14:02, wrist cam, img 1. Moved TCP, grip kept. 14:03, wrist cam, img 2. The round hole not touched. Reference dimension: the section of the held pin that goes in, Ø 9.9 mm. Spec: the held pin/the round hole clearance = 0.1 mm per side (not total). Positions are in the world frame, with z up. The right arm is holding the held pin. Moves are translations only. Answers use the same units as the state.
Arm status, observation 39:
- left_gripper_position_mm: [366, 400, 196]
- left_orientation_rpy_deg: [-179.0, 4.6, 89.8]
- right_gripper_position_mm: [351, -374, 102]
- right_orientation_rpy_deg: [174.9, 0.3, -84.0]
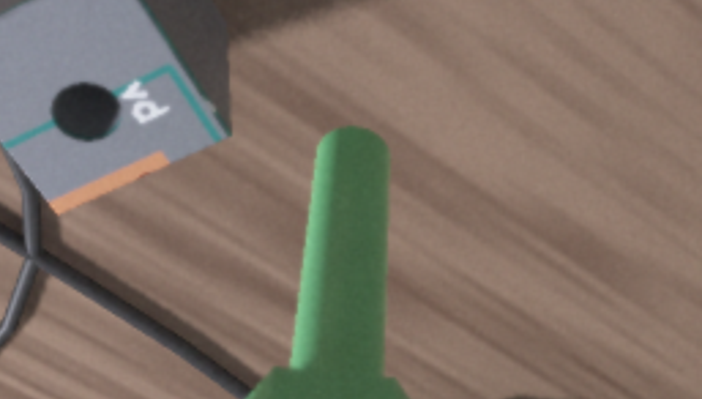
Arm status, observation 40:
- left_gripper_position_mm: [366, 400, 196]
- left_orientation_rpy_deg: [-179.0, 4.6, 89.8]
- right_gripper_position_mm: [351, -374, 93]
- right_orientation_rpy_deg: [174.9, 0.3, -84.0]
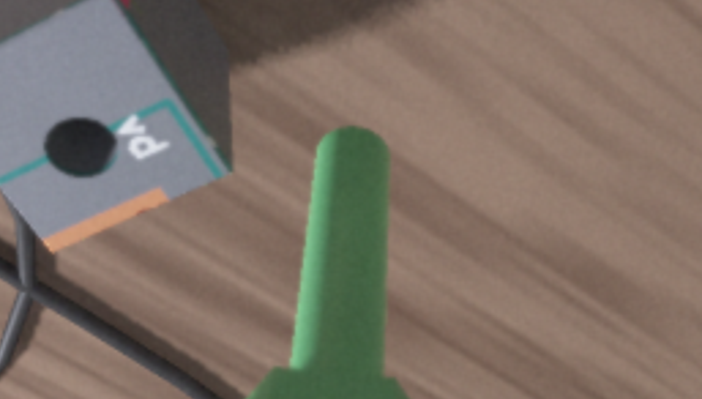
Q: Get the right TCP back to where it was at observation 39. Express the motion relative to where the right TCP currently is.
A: [0, 0, 9]
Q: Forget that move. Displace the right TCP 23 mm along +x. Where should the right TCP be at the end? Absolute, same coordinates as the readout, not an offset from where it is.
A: [374, -374, 93]
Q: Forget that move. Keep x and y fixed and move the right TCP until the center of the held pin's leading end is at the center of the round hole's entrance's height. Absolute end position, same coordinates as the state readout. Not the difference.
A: [351, -374, 92]
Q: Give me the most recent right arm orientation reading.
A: [174.9, 0.3, -84.0]
